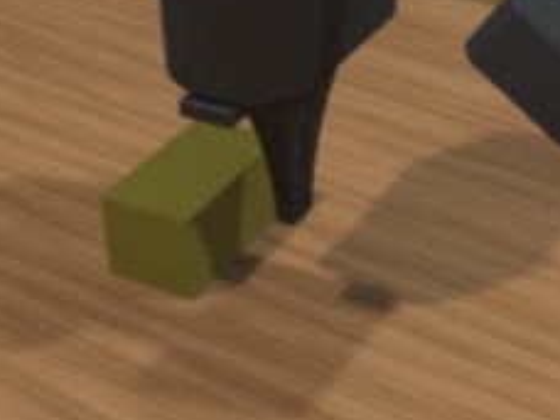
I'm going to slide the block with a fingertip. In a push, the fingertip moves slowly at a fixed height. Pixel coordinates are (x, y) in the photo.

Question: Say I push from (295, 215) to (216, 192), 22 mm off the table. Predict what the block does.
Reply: It slides along with almost no turn.
